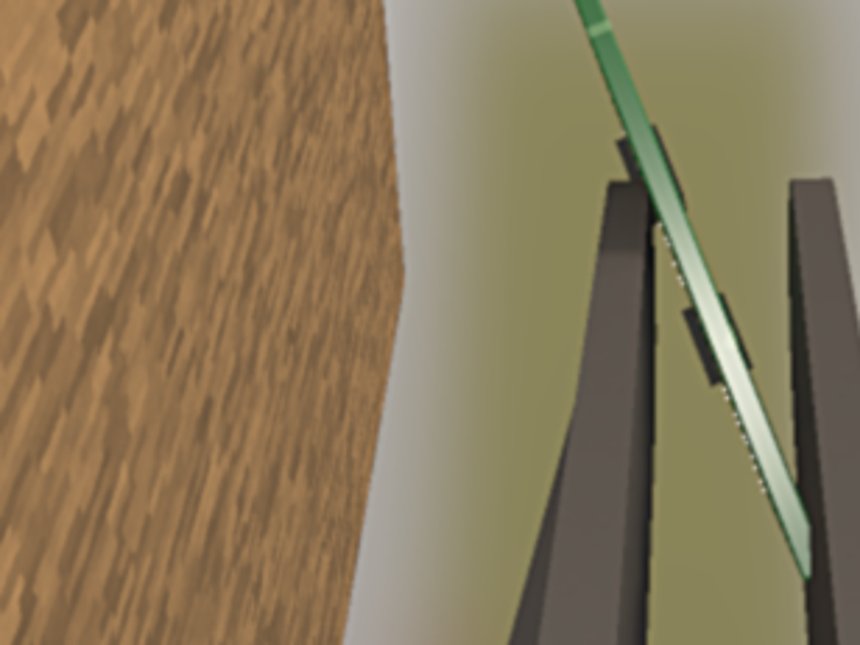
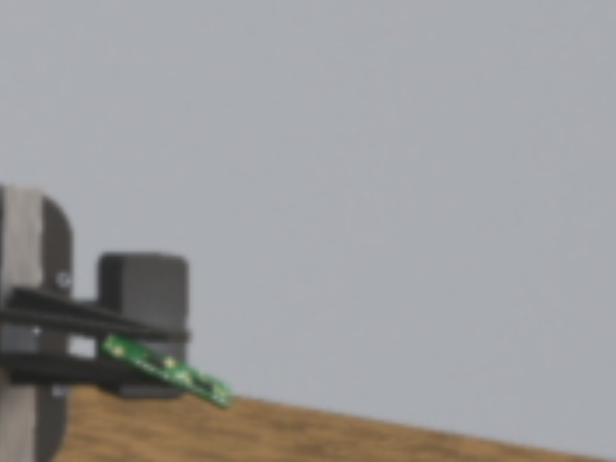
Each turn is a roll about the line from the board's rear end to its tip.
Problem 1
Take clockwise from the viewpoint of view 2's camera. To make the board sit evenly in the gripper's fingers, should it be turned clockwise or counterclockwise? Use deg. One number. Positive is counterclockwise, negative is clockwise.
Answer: 22.4
